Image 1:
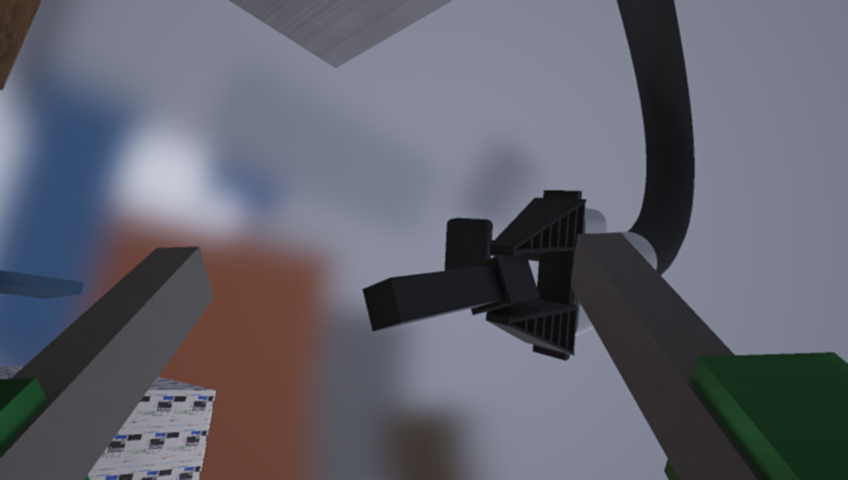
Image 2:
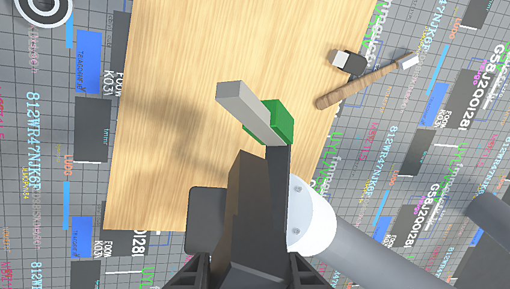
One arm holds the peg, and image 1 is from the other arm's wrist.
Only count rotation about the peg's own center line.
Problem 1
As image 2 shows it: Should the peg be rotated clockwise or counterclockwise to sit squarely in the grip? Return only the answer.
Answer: counterclockwise
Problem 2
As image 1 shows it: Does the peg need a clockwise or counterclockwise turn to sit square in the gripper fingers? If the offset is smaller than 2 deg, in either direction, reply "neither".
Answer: clockwise
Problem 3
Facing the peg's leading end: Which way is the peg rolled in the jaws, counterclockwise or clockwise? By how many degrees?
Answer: 24 deg counterclockwise
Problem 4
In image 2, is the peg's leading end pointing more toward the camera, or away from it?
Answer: away
